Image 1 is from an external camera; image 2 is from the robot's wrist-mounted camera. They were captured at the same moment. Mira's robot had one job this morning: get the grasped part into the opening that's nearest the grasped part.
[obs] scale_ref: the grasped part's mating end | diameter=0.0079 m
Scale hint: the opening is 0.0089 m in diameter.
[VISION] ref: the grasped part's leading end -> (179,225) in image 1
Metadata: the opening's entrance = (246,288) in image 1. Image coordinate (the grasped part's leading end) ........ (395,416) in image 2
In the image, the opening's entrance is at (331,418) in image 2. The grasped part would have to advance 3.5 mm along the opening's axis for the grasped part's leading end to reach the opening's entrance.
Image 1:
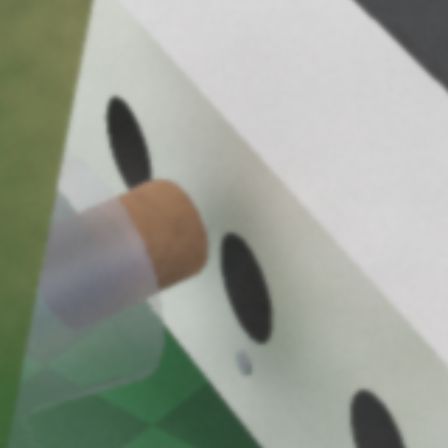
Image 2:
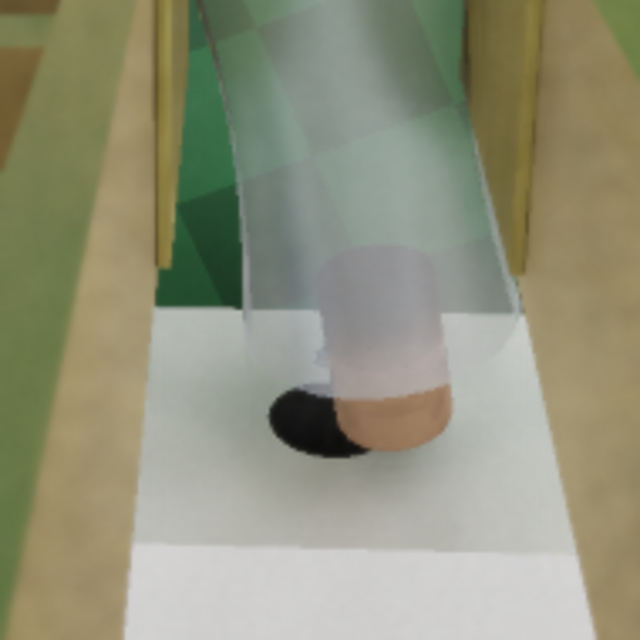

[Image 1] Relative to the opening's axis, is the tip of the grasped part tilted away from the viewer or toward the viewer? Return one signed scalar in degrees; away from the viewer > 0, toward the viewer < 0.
7

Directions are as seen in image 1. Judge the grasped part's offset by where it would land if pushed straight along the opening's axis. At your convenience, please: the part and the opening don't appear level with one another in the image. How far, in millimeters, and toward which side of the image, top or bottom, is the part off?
Toward the top, 6 mm

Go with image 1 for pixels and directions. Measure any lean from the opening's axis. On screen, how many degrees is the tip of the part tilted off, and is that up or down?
6°, up

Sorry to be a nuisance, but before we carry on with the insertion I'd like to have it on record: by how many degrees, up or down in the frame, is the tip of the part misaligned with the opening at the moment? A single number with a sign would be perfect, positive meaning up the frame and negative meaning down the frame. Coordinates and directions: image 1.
+6°
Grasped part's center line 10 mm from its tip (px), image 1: (69,275)
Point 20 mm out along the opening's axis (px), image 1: (4,367)
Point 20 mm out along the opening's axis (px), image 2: (339,165)
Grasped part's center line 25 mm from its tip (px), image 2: (346,83)
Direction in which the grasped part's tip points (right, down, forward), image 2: [0.16, 0.94, 0.30]
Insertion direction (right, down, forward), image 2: [-0.01, 0.95, 0.31]
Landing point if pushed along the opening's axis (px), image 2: (393,459)
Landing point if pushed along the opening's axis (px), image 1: (220,212)
